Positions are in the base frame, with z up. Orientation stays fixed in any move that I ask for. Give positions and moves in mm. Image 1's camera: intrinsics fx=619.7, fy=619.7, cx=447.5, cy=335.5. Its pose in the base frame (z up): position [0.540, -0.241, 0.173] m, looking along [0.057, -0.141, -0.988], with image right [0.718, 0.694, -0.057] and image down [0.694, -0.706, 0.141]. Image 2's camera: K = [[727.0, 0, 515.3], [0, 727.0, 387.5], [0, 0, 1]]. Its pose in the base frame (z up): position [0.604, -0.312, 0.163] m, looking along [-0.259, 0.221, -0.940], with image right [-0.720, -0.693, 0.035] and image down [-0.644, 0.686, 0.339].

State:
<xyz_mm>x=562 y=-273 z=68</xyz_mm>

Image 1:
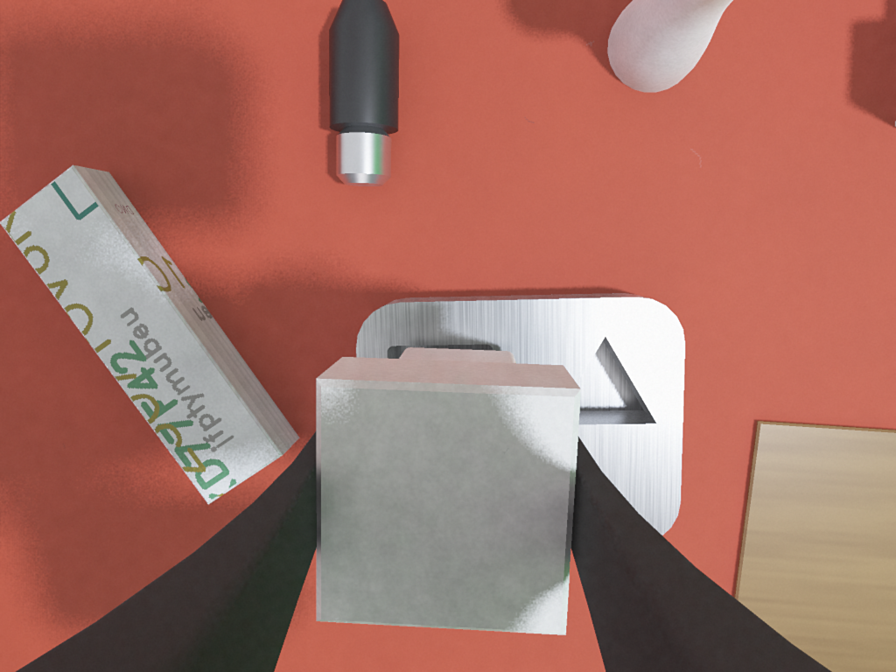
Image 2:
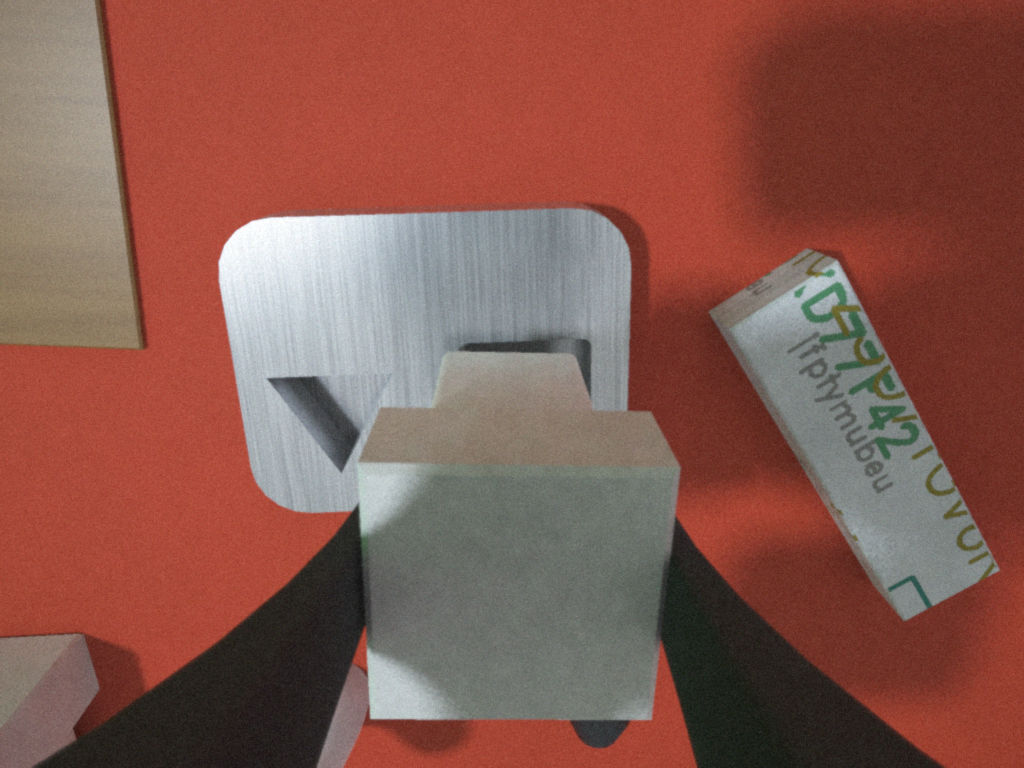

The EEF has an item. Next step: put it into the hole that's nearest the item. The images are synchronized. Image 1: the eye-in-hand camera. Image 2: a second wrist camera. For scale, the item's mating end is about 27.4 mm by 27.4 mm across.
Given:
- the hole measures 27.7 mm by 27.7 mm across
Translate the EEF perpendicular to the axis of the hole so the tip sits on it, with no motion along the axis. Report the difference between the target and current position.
x=-3 y=-3 z=0
